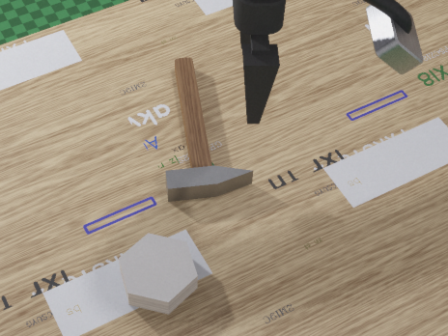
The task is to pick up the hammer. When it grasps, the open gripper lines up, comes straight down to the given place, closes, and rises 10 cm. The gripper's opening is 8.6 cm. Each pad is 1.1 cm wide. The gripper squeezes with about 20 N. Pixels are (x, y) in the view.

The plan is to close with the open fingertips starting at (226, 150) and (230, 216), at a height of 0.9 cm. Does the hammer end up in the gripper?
Yes.
